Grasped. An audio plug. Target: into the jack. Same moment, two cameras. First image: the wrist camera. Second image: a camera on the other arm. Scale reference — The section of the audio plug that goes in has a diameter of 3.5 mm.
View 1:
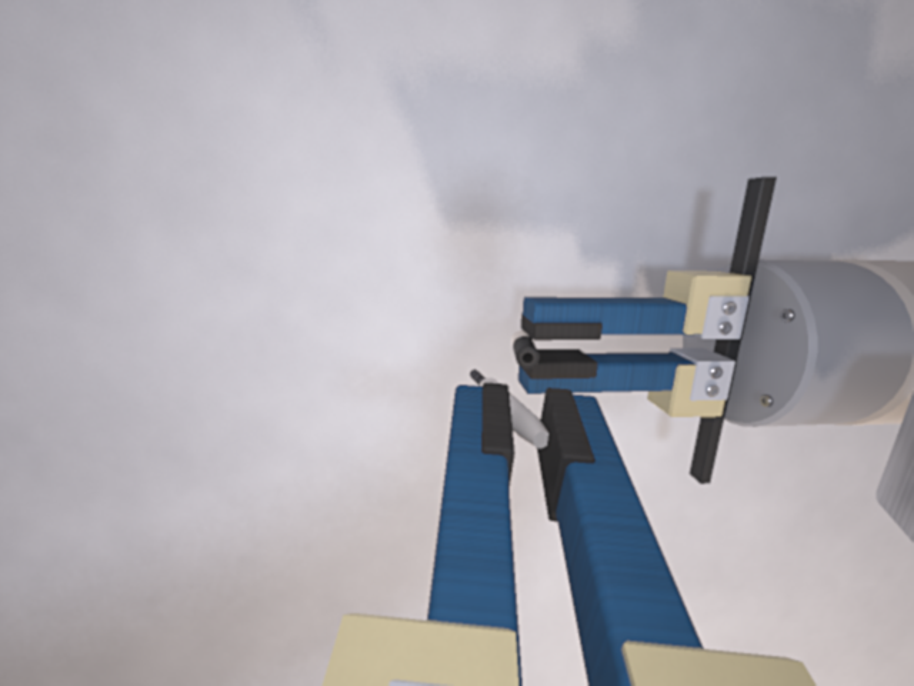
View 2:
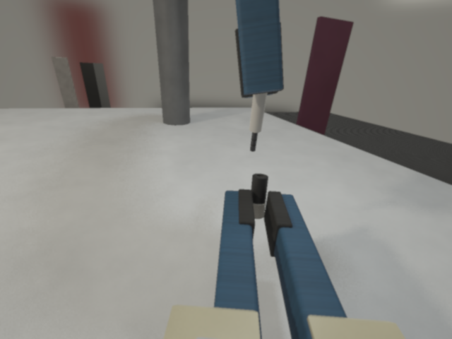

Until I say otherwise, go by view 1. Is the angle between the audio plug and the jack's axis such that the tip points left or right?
left
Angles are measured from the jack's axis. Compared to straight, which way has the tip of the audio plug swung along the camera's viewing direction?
Toward the camera
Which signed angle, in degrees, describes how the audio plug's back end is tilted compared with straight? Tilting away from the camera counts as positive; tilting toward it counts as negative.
+4°
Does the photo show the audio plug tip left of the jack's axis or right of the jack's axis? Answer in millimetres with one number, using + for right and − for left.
-19.8
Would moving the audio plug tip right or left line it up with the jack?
right
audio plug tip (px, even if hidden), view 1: (473, 373)
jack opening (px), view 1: (527, 357)
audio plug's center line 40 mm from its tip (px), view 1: (525, 424)
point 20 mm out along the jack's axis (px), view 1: (534, 377)
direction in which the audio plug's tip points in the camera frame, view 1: [-0.31, -0.27, 0.91]
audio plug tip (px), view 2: (252, 150)
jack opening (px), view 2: (260, 175)
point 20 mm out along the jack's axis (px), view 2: (264, 138)
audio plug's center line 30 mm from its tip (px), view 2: (259, 102)
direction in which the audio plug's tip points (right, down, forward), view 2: [-0.04, 0.80, 0.60]
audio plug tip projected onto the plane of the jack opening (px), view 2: (251, 165)
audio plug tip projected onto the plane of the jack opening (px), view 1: (473, 364)
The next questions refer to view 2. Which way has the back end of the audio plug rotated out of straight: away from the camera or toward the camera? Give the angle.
Toward the camera, 20°
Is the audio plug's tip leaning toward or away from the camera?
It's leaning away from the camera.
